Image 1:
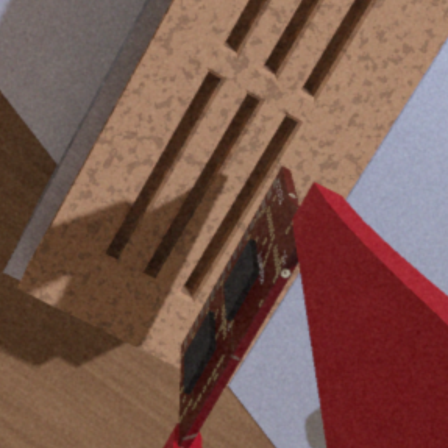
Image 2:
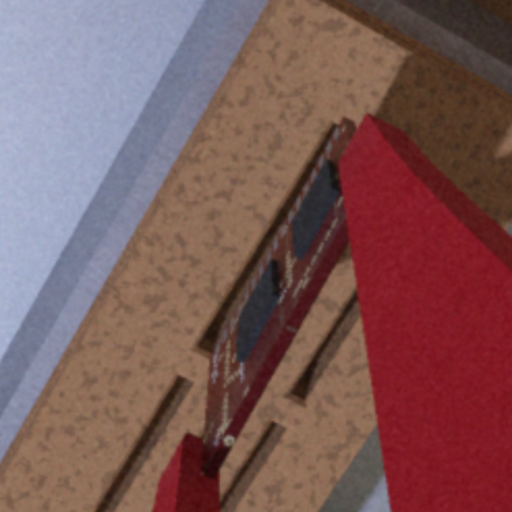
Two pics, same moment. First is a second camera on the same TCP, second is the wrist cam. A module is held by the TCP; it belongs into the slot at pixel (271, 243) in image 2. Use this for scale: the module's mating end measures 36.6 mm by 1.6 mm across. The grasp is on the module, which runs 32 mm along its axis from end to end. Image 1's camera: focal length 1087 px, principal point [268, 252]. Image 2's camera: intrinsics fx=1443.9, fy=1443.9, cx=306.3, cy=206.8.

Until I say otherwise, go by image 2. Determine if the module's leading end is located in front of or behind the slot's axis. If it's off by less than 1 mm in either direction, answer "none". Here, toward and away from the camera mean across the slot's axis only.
in front

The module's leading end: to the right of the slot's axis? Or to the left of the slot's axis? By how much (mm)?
1.2 mm right

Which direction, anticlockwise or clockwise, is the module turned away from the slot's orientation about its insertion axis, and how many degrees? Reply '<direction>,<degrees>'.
anticlockwise,2

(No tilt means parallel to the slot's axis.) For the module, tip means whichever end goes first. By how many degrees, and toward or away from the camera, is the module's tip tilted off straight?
3 degrees, away from the camera.
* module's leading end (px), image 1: [234, 259]
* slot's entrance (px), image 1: [237, 210]
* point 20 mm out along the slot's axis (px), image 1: [240, 250]
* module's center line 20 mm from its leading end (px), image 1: [238, 313]
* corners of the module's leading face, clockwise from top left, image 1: [281, 165], [290, 169], [189, 348], [180, 344]
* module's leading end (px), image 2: [280, 242]
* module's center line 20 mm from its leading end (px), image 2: [283, 300]
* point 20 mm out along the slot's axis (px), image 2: [275, 304]
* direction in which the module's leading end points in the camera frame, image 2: [-0.03, -0.30, 0.95]
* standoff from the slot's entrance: 11.7 mm
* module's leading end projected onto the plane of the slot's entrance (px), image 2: [277, 210]
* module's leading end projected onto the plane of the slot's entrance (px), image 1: [232, 236]
